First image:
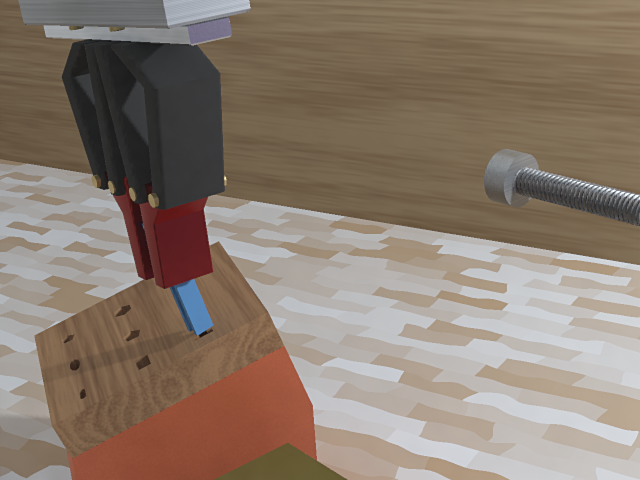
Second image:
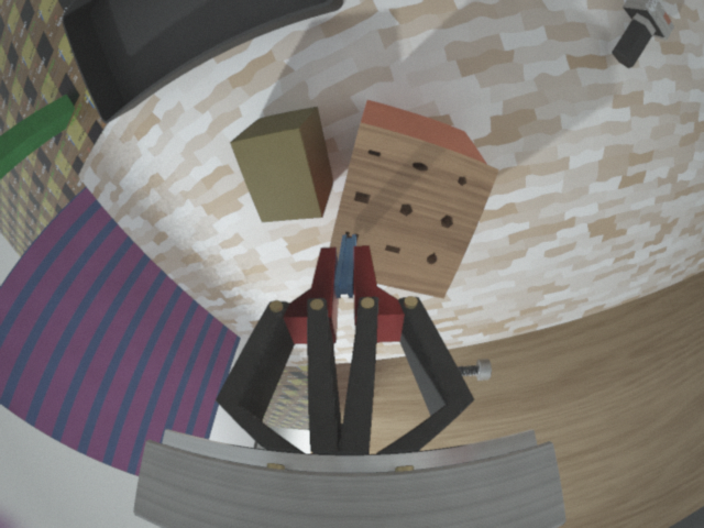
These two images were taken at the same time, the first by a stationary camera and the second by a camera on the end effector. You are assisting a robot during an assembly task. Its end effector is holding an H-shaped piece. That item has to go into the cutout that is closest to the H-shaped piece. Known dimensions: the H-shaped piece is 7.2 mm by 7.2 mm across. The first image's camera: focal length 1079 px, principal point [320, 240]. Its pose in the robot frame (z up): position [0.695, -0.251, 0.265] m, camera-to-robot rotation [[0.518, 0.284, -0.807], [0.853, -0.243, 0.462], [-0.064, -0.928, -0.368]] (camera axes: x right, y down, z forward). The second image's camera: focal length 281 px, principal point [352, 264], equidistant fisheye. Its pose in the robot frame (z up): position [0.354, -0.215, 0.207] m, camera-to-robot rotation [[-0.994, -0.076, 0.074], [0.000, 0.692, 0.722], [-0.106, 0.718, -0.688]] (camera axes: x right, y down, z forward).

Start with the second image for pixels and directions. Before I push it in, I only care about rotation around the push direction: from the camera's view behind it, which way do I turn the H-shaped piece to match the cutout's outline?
Clockwise

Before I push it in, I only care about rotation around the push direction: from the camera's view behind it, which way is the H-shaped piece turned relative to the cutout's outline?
Counterclockwise

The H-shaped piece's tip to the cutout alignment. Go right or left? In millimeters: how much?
0.6 mm right

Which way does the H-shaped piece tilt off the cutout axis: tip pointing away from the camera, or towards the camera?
towards

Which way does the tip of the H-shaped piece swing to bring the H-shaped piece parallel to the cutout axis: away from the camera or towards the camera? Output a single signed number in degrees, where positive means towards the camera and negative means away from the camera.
-4
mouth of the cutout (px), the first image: [201, 331]
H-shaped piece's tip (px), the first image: [200, 327]
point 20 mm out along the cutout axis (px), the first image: [178, 287]
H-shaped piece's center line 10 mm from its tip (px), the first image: [190, 304]
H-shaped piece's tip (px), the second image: [349, 240]
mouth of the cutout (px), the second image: [350, 238]
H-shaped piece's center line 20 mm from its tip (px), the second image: [347, 259]
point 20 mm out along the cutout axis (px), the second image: [349, 255]
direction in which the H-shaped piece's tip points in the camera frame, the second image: [0.04, -0.53, 0.85]
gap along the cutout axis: 1.9 mm
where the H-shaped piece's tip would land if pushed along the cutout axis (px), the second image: [349, 239]
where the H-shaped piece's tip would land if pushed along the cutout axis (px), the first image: [202, 331]
